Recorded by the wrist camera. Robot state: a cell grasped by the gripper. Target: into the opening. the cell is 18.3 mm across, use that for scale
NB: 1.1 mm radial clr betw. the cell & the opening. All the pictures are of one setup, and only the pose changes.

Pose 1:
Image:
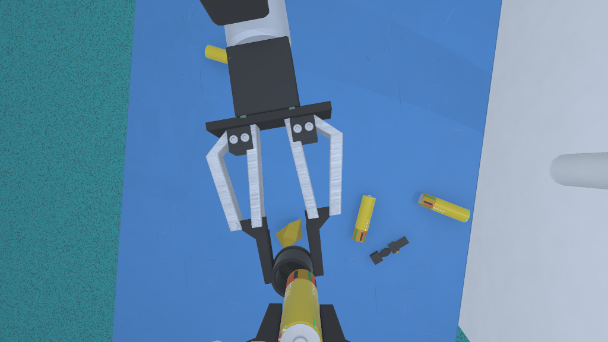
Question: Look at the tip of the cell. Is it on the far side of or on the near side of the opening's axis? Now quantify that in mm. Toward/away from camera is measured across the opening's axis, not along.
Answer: far side, 0.5 mm

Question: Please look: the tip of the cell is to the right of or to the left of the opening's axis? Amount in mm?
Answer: right, 6.5 mm

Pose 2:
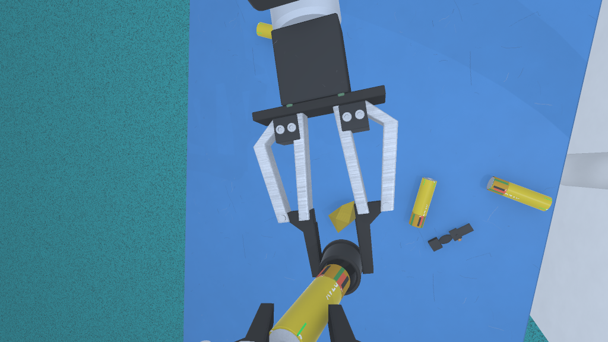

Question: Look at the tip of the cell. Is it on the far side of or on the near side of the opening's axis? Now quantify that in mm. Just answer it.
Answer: far side, 1.3 mm

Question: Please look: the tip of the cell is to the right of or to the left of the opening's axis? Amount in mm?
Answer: left, 1.6 mm

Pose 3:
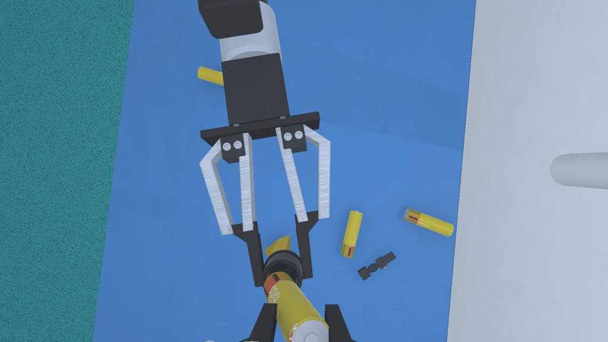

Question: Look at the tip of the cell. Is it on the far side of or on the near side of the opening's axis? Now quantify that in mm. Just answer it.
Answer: far side, 1.3 mm

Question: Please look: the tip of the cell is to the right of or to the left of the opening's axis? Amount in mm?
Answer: left, 1.2 mm
